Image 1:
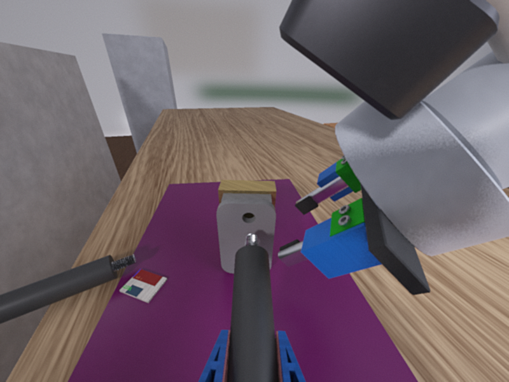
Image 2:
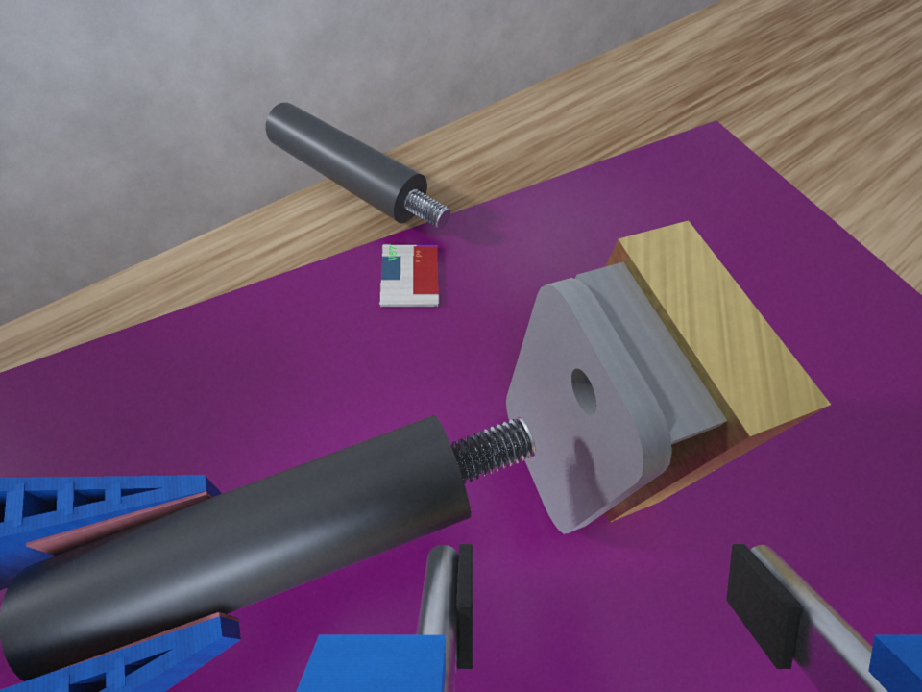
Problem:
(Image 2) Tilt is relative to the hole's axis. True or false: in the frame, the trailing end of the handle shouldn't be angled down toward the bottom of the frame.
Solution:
True

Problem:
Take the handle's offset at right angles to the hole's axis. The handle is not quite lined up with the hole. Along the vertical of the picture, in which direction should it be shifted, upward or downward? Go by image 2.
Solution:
Upward

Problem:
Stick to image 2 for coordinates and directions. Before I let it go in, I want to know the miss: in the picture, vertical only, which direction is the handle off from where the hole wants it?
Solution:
Down

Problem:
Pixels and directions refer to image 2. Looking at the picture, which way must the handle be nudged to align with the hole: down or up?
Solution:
Up

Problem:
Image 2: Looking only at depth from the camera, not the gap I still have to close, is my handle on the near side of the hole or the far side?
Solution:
It's on the far side.
